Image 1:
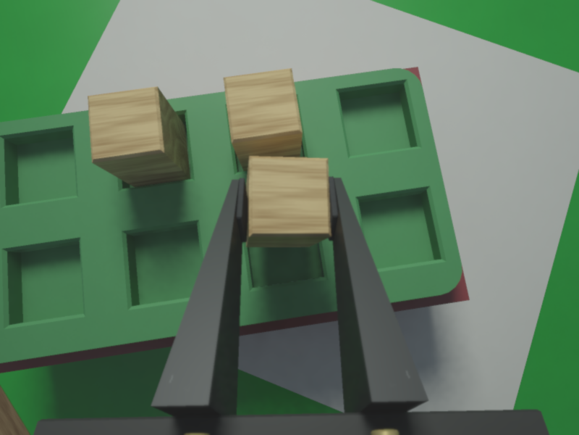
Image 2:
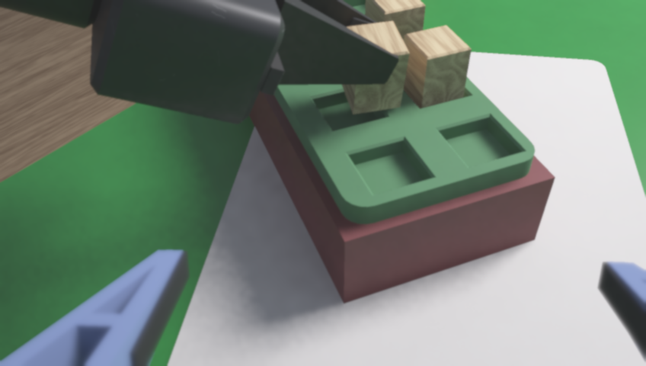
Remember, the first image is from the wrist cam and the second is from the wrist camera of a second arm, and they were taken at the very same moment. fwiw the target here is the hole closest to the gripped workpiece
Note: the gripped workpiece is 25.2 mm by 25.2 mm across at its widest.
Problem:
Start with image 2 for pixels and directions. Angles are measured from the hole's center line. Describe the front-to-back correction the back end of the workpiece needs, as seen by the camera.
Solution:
Leaning away from the camera
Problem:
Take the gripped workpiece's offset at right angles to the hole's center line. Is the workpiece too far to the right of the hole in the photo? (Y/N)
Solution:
Y
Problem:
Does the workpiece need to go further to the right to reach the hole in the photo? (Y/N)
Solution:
N
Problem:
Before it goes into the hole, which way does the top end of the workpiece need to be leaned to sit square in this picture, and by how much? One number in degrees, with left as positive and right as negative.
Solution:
3°
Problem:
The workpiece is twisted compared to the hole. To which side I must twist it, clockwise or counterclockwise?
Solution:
Counterclockwise
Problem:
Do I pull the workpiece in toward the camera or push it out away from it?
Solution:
Pull it in toward the camera, 5.6 mm.
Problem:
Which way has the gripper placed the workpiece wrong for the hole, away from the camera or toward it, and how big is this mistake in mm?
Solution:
Away from the camera, 5.6 mm.
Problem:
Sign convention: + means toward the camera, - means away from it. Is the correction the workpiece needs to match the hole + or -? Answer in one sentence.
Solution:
The correction is +.
